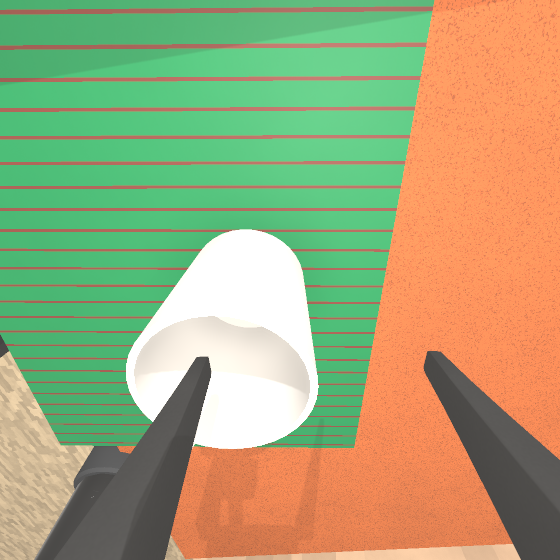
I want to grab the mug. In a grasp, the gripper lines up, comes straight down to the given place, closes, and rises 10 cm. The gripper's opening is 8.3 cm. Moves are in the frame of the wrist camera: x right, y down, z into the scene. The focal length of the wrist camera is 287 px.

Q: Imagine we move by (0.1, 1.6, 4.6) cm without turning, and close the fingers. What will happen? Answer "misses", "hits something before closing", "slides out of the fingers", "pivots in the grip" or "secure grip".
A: secure grip

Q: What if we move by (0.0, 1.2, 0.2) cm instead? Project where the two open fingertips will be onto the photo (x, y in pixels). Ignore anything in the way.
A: (211, 392) and (422, 388)

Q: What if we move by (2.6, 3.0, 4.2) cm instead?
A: (277, 397) and (434, 394)

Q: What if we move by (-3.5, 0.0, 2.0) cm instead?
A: (145, 351) and (325, 347)

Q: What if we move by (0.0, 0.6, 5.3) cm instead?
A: (232, 348) and (377, 344)

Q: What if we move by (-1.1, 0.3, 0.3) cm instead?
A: (185, 370) and (394, 365)

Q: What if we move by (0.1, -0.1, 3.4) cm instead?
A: (229, 342) and (393, 338)

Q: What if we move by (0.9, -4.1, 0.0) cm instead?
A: (232, 259) and (447, 251)
